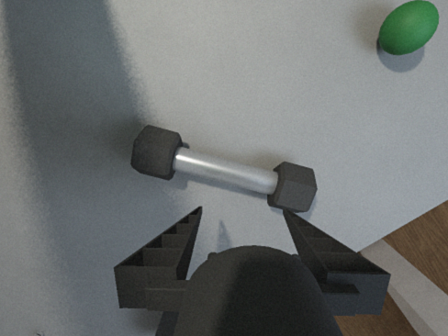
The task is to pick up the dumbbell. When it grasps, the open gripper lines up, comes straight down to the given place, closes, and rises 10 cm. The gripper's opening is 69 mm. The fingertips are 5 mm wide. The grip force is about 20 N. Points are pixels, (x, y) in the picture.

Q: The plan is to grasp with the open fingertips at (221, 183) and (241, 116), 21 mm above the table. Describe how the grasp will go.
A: It's held firmly, and lifts cleanly.
